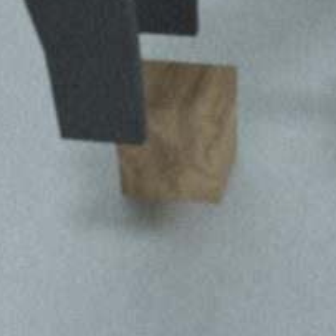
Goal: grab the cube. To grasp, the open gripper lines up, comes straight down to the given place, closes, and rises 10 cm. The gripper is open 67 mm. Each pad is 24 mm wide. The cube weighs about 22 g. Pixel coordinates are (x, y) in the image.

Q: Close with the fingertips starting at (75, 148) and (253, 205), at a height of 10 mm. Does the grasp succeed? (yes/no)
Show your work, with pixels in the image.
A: Way in: clear.
The fingers overlap it by 23 mm from their tips.
Width at the pads: 35 mm
Once gripped, the pads press on it about 10° from head-on.
Weight: about 22 g
Center of mass: (179, 129), 13 mm horizontally from the middle of where it's gripped
The pads can hold that.
Answer: yes
